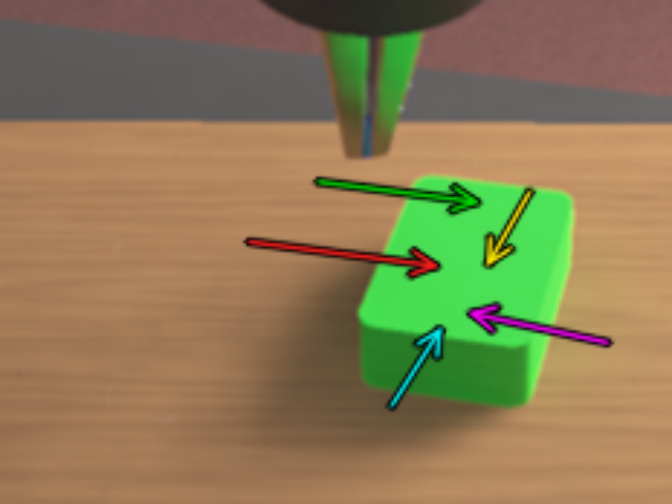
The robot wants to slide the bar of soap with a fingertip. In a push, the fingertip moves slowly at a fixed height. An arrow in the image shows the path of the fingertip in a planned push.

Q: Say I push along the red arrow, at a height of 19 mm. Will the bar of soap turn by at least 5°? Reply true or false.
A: false

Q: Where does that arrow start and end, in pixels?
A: From (248, 241) to (435, 265)
